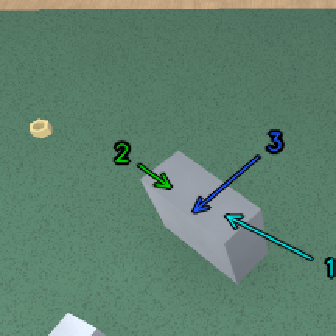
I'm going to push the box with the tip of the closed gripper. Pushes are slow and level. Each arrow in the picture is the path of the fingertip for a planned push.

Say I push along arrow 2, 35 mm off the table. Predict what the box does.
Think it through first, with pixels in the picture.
The push goes from [139, 165] to [169, 186].
In the picture, it goes mostly right.
The center of mass is at [208, 218]. Projected to the push's height, it's at [205, 210].
The push's line passes through the center of mass.
Pushing right, through the center of mass, slides it with almost no turn.
Answer: It slides along with almost no turn.
